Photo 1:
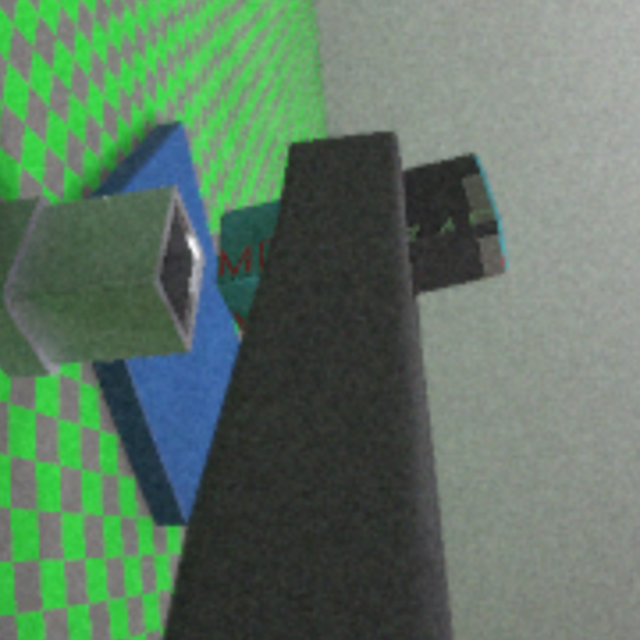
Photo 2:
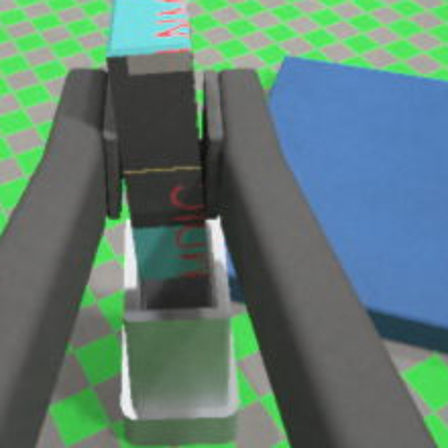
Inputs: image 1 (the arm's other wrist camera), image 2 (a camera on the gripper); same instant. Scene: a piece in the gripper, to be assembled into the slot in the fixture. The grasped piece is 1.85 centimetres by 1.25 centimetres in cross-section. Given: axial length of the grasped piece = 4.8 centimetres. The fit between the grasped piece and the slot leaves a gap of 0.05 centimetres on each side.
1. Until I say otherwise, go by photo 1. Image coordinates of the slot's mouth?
x=181, y=267

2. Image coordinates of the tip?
x=228, y=272

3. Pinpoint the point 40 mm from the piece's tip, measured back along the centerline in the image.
x=450, y=221

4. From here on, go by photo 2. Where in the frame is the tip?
x=174, y=242

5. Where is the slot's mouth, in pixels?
x=175, y=264

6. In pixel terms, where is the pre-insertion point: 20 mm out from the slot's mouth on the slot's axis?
x=172, y=189

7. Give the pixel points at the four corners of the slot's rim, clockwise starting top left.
x=141, y=228, x=206, y=226, x=213, y=304, x=140, y=307

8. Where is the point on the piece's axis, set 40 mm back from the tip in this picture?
x=153, y=60

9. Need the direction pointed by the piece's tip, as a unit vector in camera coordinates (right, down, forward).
[0.09, 0.86, 0.51]

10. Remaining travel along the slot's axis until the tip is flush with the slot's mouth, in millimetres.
9 mm

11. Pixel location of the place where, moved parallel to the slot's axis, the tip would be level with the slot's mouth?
x=175, y=276

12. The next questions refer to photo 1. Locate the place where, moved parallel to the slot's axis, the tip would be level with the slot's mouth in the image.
x=179, y=278

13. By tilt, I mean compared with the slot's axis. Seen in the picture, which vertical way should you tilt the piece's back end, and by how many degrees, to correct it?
Down, 4.5°

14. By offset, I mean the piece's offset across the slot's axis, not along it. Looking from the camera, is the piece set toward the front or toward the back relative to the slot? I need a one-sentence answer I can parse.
It is set toward the front.

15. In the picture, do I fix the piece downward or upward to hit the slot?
Fix it upward in the picture.

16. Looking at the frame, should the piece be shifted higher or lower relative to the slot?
Higher

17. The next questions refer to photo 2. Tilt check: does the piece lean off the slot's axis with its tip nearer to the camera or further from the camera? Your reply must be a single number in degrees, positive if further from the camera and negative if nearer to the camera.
-3.0
